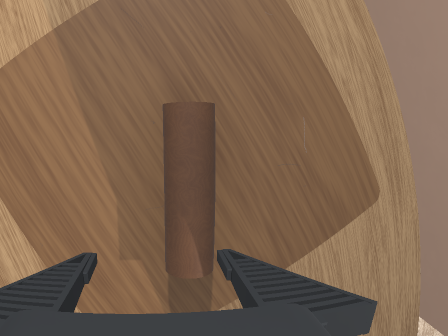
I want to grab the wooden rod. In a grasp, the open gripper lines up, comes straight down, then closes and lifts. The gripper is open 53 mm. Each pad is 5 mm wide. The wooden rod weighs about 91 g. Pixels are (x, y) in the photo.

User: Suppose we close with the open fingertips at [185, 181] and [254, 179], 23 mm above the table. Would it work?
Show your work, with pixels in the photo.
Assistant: Way in: a finger hits the wooden rod at [187, 187].
Answer: No.
